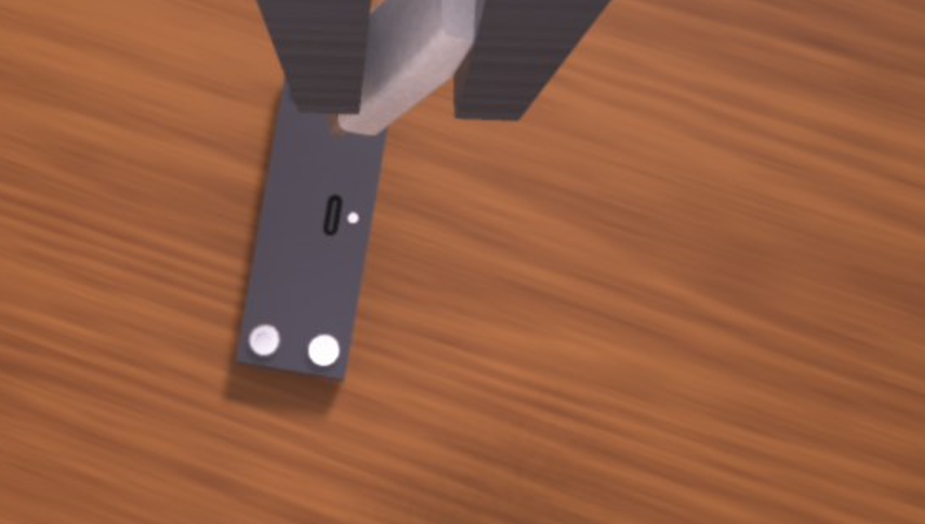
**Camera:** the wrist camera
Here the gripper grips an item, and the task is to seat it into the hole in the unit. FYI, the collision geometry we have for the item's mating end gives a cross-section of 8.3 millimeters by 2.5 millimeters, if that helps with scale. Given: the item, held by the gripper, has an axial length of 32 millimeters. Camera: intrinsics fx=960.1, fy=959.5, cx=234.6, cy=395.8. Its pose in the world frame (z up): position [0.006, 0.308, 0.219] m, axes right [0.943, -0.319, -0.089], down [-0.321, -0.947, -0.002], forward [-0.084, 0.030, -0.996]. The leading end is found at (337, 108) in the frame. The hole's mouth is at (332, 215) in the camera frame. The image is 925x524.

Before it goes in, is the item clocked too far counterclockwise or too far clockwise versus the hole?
counterclockwise
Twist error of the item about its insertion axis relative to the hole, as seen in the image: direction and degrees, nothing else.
counterclockwise 6°
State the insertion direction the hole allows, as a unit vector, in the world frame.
[0.00, 0.00, -1.00]
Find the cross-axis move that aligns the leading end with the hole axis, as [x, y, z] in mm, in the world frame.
[0.5, 0.5, 0.0]
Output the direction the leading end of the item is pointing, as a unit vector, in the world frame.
[-0.38, 0.05, -0.92]
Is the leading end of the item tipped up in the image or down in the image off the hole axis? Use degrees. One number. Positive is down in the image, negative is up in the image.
4
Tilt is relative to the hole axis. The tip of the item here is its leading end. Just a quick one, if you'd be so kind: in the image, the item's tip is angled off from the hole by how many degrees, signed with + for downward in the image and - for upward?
+4°
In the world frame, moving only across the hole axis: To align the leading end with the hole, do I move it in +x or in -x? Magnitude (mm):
+x, 0.5 mm
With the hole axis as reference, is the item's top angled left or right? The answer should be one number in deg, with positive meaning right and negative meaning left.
22
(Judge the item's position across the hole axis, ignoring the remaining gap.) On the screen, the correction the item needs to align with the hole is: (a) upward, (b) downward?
(a) upward
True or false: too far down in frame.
True
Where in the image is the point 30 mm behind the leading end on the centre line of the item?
(450, 5)
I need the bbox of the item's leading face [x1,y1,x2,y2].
[327, 78, 346, 137]
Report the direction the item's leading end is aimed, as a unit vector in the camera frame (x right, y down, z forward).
[-0.30, 0.07, 0.95]
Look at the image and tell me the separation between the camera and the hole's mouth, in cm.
21.3 cm
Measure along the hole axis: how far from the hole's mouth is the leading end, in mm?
Hard to tell from nearly end-on: roughly 69 to 91 mm. A look from the side would help.
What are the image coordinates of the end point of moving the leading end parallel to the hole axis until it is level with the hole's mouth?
(331, 218)
